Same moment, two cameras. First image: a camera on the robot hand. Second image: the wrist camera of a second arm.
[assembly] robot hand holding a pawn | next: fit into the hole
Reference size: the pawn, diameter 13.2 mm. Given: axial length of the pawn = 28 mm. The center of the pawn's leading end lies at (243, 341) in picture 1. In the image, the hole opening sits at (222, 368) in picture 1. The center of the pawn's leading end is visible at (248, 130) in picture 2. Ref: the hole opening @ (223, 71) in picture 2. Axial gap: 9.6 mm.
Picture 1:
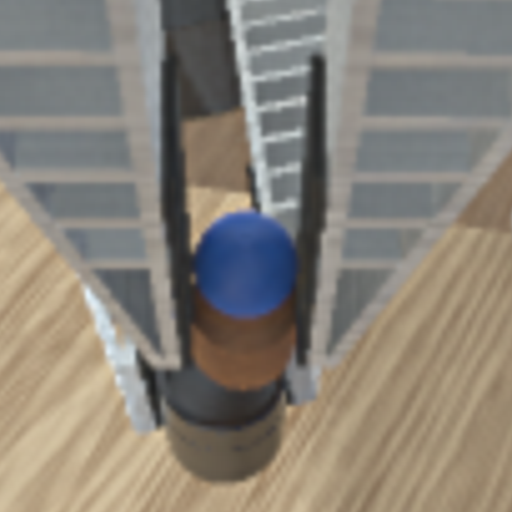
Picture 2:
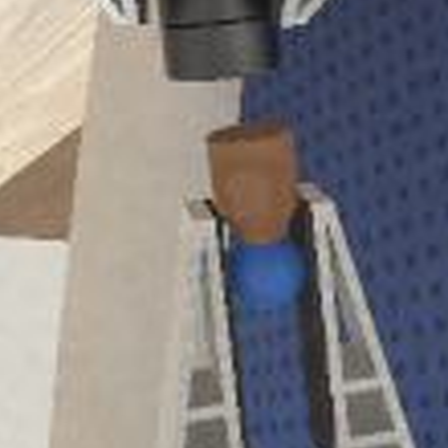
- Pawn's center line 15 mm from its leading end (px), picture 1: (244, 291)
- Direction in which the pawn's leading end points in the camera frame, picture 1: [-0.05, 0.34, 0.94]
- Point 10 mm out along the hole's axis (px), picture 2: (230, 135)
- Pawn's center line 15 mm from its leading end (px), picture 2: (259, 224)
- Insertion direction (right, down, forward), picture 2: [-0.11, -0.98, -0.14]
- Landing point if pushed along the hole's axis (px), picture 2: (241, 69)
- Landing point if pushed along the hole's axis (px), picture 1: (243, 370)

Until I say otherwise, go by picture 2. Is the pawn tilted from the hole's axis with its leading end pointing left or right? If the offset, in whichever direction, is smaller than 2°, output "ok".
ok

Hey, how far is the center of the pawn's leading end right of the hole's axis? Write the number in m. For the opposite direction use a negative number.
0.0027

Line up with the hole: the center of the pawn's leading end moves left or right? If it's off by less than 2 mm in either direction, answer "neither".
Left

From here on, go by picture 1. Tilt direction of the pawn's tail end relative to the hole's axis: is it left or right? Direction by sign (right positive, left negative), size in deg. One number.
1
